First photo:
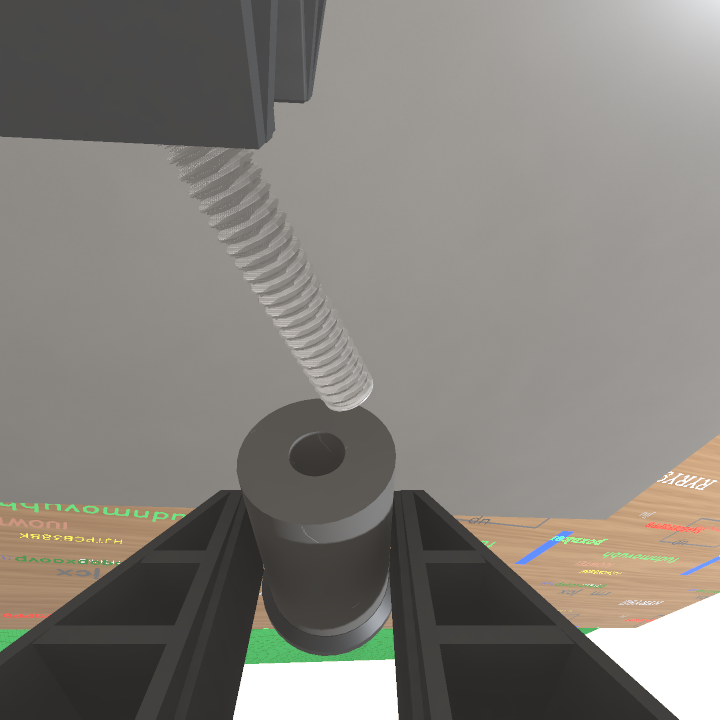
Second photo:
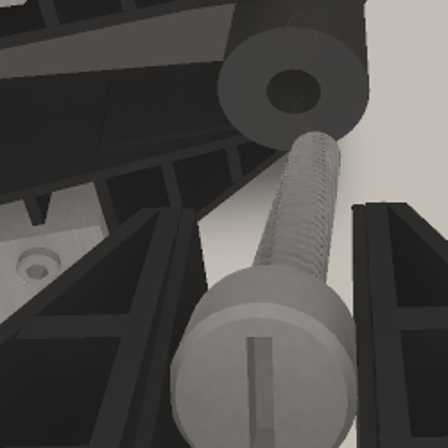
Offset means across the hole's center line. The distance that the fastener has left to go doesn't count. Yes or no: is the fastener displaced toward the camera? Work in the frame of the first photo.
No

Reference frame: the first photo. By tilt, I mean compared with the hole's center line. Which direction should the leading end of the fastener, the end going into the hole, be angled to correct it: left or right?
left

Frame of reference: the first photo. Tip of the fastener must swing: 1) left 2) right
1

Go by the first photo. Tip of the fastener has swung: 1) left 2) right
2

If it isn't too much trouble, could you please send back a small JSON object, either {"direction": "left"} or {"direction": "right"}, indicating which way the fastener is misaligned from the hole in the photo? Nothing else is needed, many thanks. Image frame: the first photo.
{"direction": "right"}
